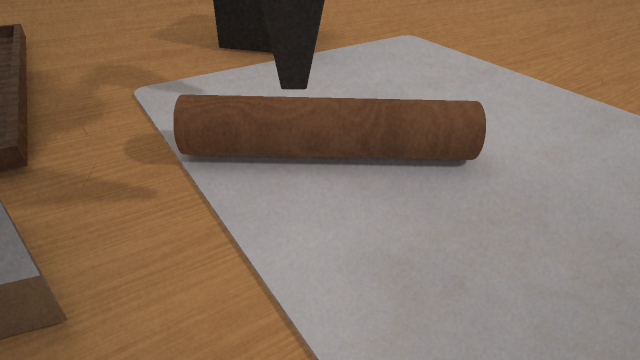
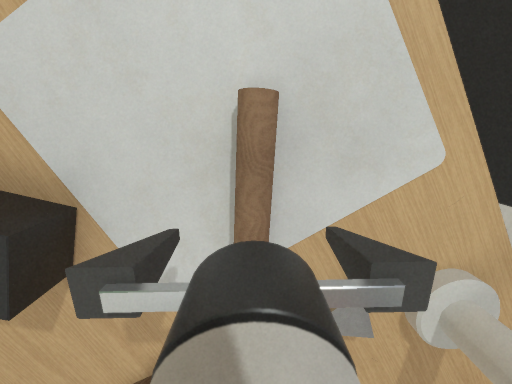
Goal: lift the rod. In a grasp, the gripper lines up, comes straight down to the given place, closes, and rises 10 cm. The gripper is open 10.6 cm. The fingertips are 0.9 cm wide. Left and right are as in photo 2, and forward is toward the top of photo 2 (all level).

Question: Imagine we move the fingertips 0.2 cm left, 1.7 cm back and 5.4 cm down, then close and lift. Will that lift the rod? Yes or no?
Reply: Yes

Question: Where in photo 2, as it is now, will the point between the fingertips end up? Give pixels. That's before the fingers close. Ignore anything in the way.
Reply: [250, 226]

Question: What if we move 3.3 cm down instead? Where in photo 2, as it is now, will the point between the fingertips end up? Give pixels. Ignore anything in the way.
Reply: [252, 216]

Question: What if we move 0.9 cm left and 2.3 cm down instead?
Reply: [241, 221]
